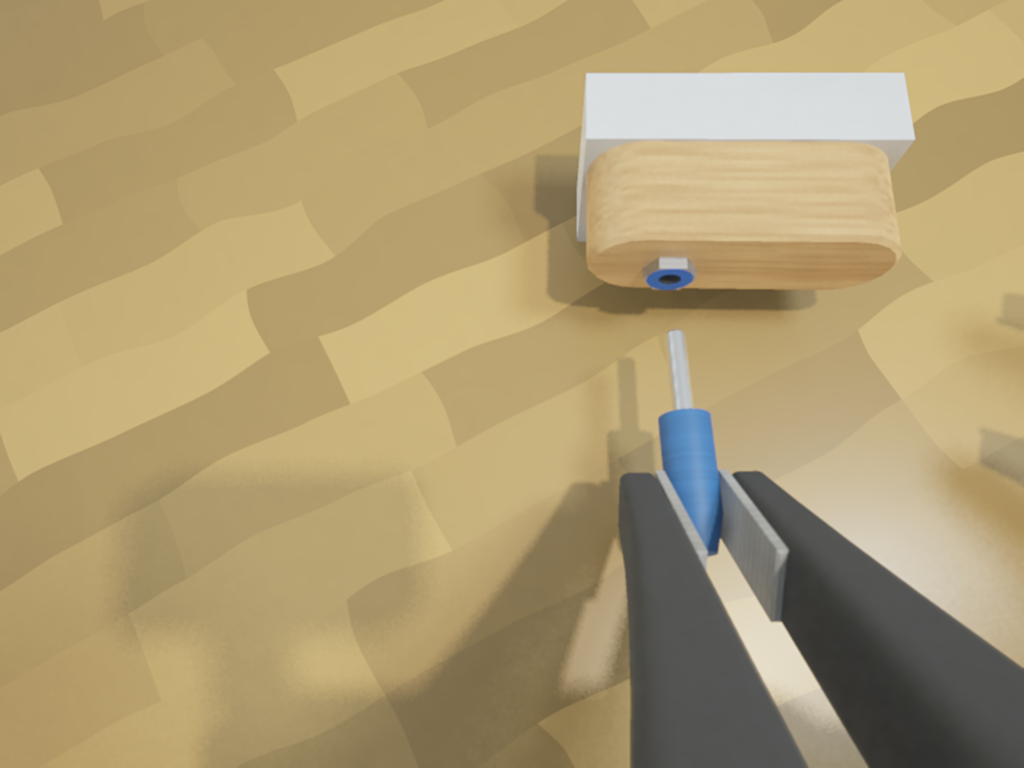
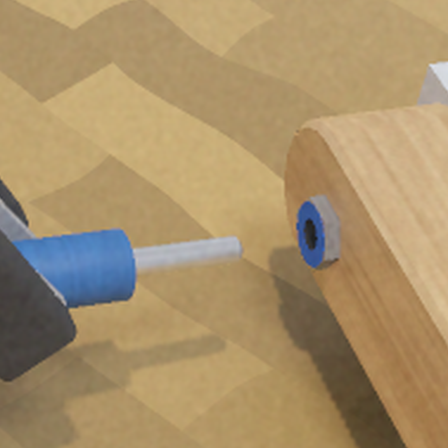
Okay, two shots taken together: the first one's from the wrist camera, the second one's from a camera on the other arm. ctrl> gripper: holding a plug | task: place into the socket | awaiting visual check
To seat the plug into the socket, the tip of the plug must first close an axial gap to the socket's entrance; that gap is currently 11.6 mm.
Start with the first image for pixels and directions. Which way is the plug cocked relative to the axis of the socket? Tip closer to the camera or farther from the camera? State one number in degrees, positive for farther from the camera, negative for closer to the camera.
4
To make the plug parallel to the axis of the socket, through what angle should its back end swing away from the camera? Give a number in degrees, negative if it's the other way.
4
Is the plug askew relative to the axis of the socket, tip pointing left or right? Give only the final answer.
Left
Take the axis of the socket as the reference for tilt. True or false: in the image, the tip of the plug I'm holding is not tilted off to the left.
False
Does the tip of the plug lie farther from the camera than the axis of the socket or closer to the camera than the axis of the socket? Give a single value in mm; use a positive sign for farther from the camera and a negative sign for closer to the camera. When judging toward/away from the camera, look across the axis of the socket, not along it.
0.2
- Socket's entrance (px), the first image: (669, 279)
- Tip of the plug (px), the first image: (674, 332)
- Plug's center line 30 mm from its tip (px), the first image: (691, 479)
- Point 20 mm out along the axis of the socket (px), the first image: (673, 372)
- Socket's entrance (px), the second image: (310, 234)
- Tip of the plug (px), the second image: (238, 249)
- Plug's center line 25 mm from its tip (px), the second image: (74, 270)
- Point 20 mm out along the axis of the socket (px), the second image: (182, 254)
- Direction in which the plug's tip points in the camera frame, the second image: [0.91, -0.20, 0.37]
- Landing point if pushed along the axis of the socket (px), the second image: (311, 238)
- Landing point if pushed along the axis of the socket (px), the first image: (672, 279)
